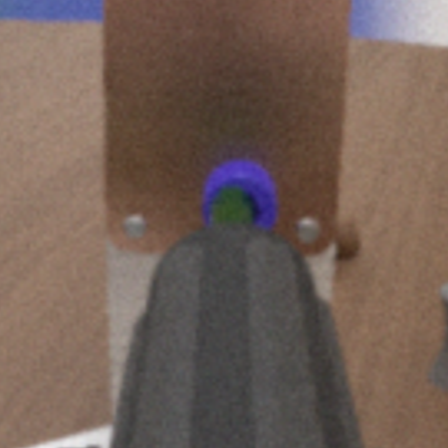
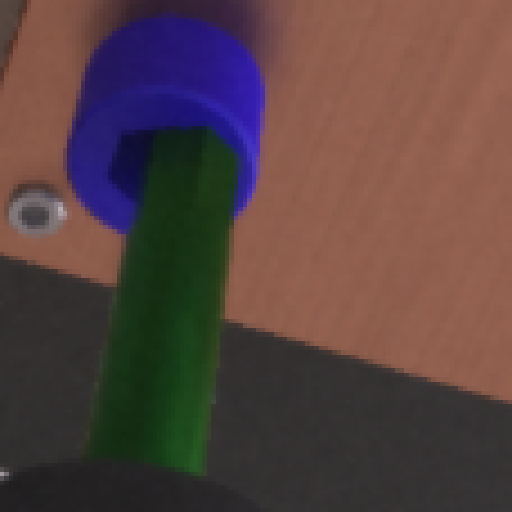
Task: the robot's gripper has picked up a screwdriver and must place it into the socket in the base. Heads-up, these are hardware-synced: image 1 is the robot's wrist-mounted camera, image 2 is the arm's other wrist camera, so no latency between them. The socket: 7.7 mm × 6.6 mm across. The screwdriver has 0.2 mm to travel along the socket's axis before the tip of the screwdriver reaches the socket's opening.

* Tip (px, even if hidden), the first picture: [231, 202]
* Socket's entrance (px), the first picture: [240, 211]
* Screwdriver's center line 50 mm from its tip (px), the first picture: [233, 331]
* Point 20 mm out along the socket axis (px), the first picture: [242, 252]
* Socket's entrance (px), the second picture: [160, 169]
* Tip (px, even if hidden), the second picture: [191, 160]
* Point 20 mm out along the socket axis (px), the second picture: [127, 364]
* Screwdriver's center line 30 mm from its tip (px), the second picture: [141, 471]
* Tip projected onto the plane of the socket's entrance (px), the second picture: [192, 158]
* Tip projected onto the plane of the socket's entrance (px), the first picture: [231, 201]

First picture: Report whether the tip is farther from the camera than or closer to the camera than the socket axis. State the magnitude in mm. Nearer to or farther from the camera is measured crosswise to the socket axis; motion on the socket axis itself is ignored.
Closer, 2 mm

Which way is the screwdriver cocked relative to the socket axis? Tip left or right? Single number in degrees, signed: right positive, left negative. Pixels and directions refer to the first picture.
0

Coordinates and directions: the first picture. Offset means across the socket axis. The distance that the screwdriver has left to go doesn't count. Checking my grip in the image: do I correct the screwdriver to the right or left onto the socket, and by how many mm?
Right, 1 mm

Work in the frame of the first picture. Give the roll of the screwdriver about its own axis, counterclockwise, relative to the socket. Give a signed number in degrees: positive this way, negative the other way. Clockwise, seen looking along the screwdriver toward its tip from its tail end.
0
